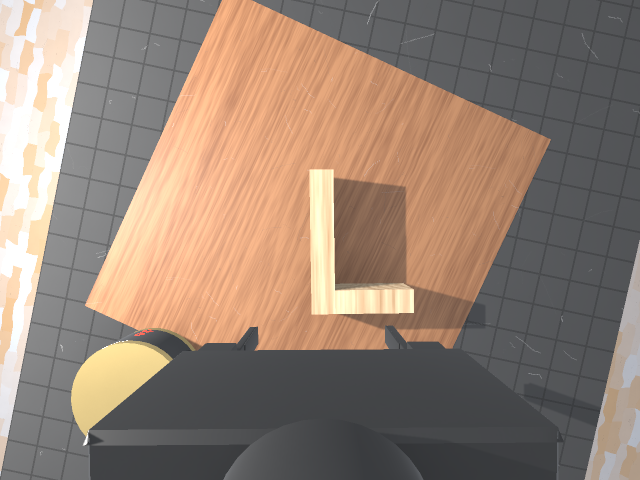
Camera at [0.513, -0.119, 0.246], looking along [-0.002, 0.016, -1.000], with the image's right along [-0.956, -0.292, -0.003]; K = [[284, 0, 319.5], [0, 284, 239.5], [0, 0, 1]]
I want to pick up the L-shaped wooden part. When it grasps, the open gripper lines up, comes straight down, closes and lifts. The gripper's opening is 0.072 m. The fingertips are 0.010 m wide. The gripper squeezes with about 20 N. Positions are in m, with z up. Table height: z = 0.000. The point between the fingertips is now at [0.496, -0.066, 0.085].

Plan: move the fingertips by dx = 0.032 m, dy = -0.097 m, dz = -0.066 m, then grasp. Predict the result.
It's held firmly, and lifts cleanly.

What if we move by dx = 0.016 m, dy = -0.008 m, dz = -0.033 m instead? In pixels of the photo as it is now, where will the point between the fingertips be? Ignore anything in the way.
[303, 299]

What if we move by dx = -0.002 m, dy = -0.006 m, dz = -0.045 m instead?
[326, 305]

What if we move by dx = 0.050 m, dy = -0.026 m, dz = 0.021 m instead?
[240, 269]

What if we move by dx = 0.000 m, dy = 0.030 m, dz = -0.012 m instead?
[306, 373]
